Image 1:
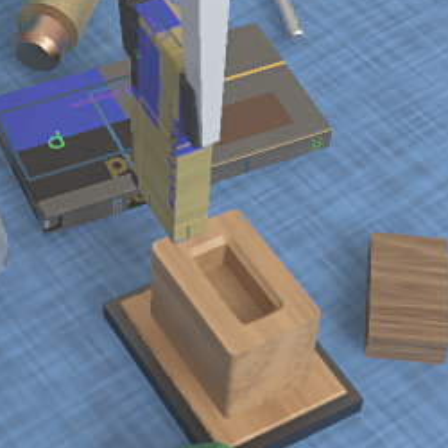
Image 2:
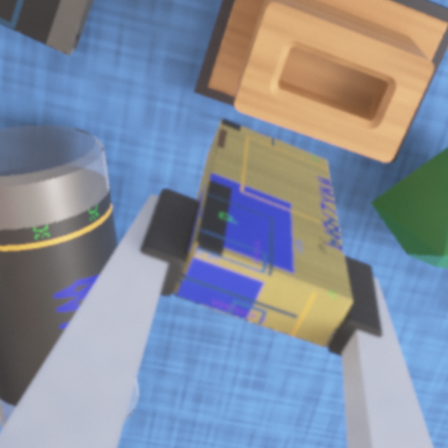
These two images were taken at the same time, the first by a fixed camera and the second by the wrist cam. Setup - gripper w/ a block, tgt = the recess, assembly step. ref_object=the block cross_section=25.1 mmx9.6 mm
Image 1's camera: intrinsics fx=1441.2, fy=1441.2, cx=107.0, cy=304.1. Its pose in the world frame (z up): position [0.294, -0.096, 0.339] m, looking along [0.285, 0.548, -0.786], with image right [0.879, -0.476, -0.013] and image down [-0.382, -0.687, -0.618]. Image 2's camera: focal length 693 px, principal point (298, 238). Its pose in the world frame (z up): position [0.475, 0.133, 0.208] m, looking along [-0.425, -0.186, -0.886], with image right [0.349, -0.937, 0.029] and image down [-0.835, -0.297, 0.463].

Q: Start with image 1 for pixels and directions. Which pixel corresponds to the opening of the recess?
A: (234, 278)

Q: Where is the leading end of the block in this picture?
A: (168, 206)

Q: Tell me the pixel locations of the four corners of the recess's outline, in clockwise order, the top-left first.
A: (191, 253), (226, 238), (278, 304), (243, 320)

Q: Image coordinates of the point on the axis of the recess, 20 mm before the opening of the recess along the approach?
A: (238, 229)

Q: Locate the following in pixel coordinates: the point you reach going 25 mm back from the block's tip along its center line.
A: (170, 137)

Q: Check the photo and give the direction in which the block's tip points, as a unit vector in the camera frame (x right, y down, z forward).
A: [0.01, 0.62, 0.79]

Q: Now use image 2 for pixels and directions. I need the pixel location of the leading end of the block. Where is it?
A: (267, 156)

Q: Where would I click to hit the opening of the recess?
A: (333, 86)

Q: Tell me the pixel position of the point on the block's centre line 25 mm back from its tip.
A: (266, 204)

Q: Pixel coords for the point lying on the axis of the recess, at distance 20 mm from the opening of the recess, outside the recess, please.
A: (340, 110)

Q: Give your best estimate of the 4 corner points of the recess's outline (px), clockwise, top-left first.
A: (291, 47), (390, 84), (373, 124), (275, 89)

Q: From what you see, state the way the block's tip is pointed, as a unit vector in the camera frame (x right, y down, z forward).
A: [-0.03, -0.46, 0.89]

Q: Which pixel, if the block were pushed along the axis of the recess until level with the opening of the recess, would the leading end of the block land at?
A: (268, 122)

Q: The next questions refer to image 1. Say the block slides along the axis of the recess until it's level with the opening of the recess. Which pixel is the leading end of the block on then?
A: (166, 268)

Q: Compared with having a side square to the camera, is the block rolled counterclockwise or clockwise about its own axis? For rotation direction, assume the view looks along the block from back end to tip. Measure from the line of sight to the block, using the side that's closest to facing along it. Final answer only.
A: Counterclockwise

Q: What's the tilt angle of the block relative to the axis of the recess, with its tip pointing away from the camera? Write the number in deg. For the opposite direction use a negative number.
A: 0

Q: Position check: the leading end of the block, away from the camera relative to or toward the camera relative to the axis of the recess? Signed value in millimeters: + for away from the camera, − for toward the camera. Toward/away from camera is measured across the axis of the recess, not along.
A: 2.4

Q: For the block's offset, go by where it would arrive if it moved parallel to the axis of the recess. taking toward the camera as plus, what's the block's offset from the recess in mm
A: -2.4 mm

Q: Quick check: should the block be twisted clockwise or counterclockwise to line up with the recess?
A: counterclockwise

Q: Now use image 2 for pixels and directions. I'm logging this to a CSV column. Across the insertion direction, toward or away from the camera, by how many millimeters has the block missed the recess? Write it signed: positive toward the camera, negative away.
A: -7.2
